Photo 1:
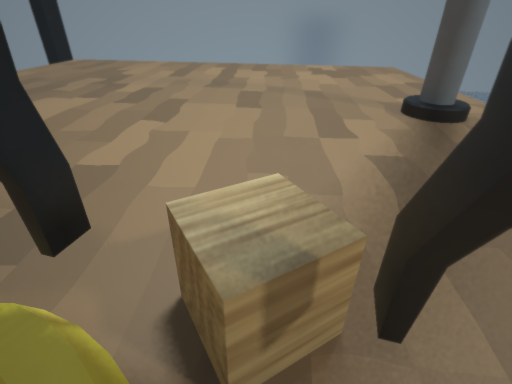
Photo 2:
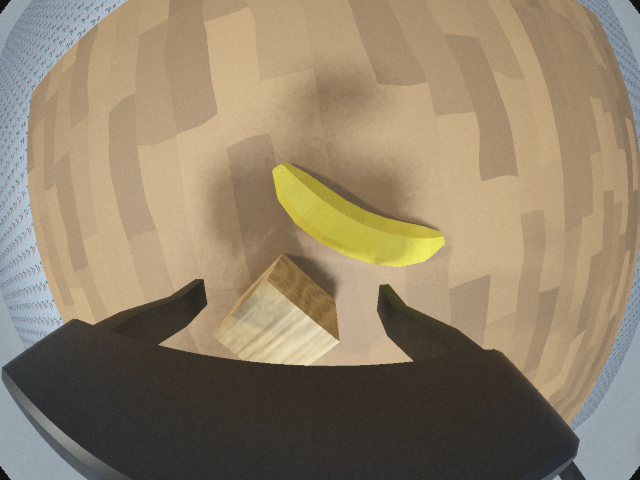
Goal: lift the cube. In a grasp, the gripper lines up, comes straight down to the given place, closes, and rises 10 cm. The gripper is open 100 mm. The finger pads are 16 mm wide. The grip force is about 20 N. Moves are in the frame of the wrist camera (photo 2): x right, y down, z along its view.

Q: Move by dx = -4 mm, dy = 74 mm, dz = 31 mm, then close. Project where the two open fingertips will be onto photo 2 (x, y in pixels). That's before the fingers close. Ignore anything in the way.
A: (228, 373) and (357, 380)

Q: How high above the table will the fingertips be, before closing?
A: 36 mm

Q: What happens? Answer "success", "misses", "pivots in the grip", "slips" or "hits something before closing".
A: misses
